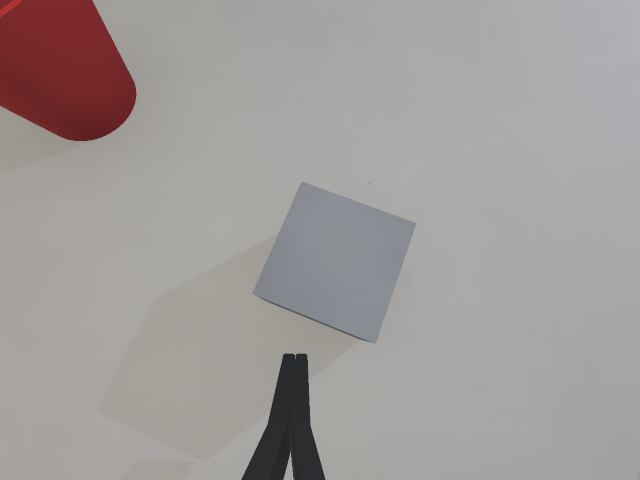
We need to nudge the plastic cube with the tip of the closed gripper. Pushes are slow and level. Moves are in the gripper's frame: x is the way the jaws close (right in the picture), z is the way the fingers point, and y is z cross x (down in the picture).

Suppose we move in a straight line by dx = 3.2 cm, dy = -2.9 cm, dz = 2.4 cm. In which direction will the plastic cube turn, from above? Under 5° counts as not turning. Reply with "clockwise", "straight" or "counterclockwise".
counterclockwise
